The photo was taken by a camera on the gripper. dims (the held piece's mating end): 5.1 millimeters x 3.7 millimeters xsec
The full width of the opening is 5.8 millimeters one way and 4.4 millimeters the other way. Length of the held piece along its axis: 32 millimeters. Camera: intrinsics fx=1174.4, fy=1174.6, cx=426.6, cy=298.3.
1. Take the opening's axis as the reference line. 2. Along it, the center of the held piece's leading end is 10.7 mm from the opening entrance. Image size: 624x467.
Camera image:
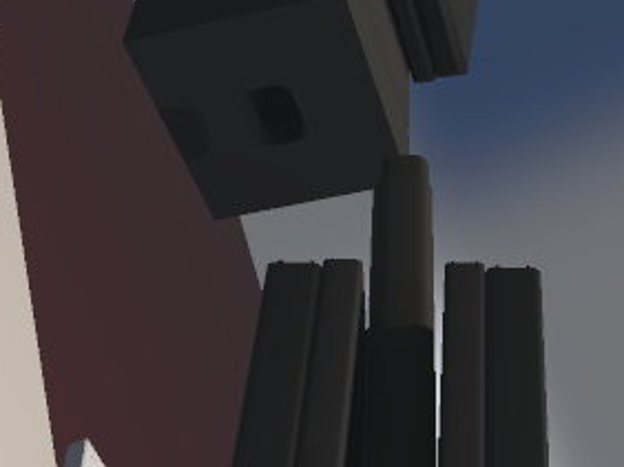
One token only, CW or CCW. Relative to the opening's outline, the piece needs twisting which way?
CCW

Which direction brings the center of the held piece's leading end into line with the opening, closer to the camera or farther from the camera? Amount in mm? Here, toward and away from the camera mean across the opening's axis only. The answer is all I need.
3.5 mm farther

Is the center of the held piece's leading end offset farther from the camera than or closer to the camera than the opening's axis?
closer

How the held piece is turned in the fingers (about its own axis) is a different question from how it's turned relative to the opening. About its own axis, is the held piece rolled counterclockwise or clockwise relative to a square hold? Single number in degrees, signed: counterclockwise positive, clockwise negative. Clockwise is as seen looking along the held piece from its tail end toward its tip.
0

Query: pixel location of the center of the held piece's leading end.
(403, 180)

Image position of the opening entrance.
(273, 116)

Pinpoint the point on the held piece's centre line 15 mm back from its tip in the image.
(402, 330)

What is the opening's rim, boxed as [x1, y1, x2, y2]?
[240, 85, 305, 145]

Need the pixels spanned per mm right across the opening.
12.3

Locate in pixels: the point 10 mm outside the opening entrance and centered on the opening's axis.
(262, 197)

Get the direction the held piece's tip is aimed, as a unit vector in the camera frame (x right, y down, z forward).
[-0.01, -0.72, 0.69]

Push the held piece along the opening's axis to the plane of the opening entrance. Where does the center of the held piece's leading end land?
(404, 93)
